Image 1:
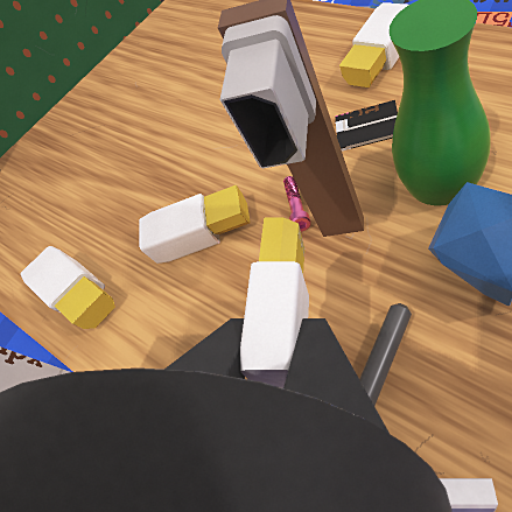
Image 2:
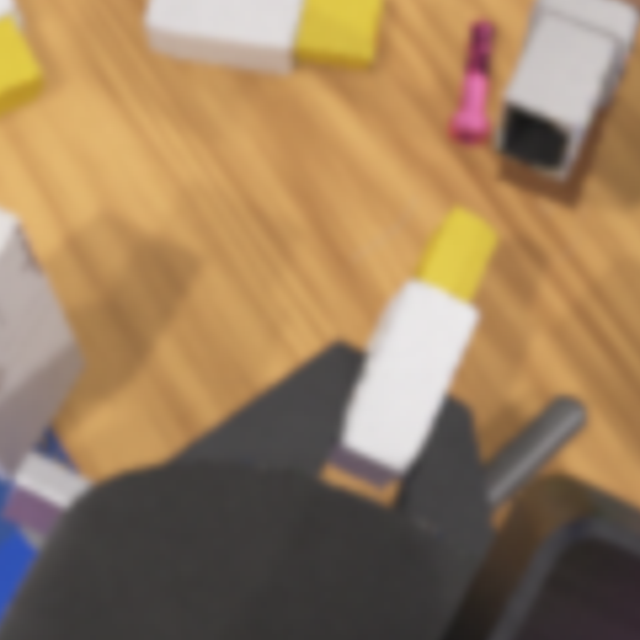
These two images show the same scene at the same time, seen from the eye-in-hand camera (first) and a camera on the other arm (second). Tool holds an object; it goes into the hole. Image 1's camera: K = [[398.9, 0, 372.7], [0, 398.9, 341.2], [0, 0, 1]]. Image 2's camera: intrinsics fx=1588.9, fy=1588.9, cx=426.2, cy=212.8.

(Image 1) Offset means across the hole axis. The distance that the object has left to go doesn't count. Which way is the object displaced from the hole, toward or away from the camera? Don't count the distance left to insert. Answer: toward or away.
away
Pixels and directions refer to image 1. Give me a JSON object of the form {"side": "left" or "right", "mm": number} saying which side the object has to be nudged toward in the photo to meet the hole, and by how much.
{"side": "left", "mm": 8.9}
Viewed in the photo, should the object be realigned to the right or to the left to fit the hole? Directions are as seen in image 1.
Left
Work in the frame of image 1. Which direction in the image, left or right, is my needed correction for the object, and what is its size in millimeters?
Left, 8.9 mm
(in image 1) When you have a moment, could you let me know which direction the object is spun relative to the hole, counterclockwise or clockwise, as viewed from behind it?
Clockwise
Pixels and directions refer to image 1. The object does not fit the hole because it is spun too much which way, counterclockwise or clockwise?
clockwise
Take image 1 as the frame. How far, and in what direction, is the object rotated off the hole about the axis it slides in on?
12 degrees clockwise
